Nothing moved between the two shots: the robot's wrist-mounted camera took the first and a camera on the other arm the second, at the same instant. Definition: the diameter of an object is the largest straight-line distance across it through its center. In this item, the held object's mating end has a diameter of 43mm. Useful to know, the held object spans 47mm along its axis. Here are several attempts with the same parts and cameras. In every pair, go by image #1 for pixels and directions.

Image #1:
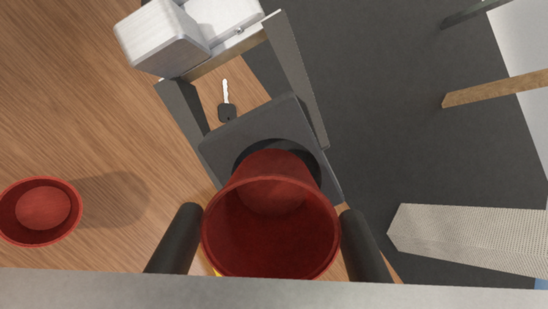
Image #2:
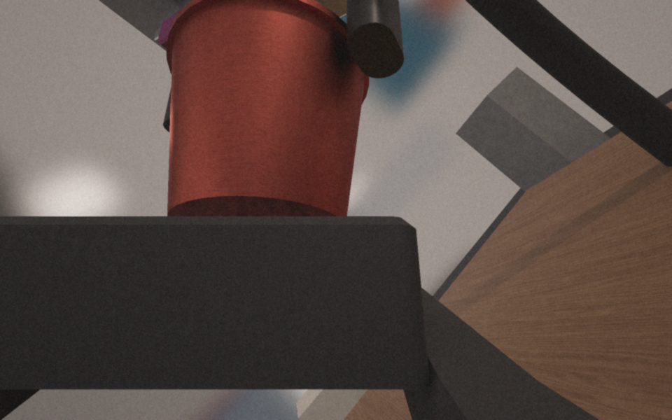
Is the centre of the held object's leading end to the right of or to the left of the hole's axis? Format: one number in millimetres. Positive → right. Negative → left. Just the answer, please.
-2

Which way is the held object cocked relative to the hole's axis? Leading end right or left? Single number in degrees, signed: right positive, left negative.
0

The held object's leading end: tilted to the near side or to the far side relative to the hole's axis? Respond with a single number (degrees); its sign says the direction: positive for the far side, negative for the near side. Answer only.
0
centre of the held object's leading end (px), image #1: (272, 183)
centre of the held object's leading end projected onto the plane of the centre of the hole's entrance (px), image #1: (272, 176)

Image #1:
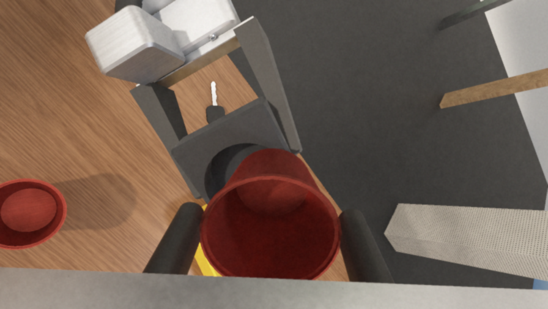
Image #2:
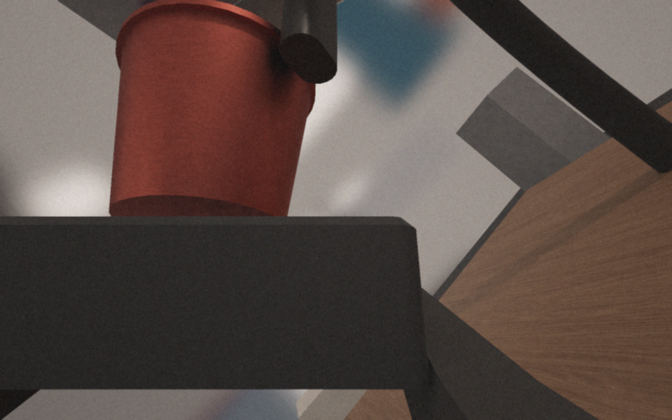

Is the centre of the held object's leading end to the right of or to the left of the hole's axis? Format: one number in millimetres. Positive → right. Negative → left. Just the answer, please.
14

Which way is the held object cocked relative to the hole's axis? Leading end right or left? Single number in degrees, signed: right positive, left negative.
0

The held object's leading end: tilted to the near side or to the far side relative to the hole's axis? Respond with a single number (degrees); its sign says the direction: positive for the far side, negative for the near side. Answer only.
0
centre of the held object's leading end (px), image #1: (272, 183)
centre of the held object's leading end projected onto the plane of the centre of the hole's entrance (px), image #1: (272, 175)

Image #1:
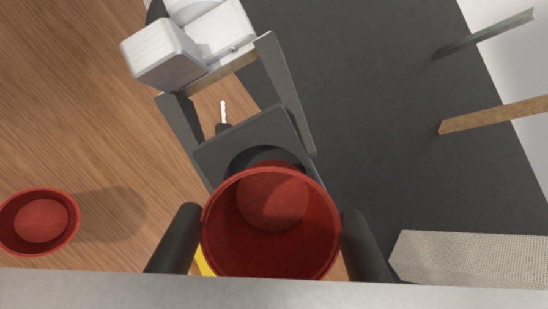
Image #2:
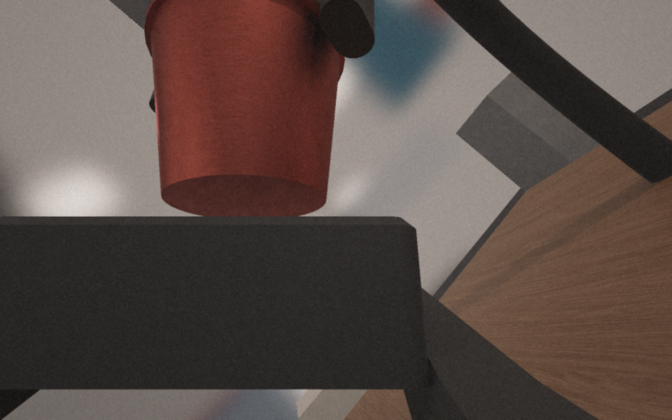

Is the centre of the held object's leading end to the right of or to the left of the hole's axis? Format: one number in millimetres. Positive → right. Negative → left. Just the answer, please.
4

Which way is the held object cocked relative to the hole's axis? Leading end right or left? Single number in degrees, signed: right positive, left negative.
0

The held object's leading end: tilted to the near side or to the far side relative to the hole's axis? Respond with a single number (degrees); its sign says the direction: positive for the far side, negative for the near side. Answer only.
6
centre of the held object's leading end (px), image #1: (272, 196)
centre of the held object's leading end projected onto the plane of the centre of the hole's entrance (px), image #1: (273, 184)

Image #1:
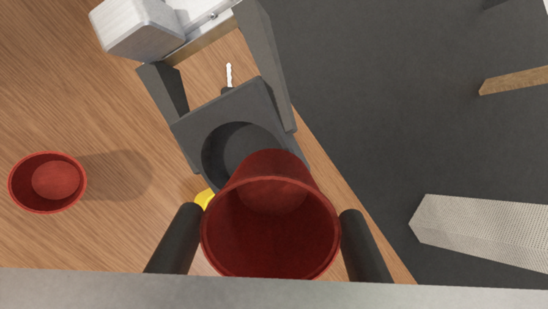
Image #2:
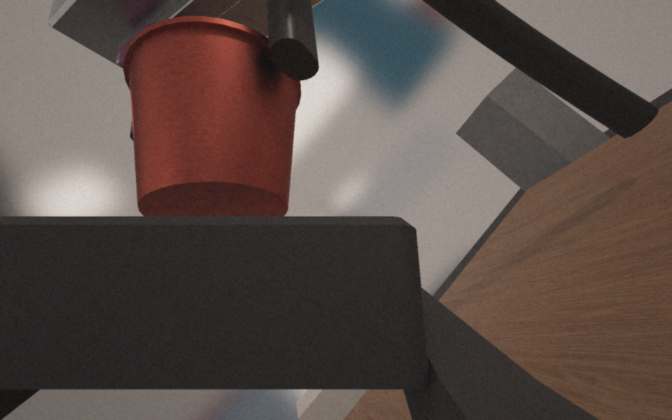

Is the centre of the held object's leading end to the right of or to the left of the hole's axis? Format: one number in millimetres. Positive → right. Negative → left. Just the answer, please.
21

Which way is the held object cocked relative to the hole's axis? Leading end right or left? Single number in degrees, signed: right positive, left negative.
-4

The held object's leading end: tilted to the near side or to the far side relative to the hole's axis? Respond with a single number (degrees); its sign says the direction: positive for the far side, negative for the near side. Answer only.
5
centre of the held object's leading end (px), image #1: (272, 183)
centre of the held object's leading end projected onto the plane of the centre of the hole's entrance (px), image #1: (276, 168)
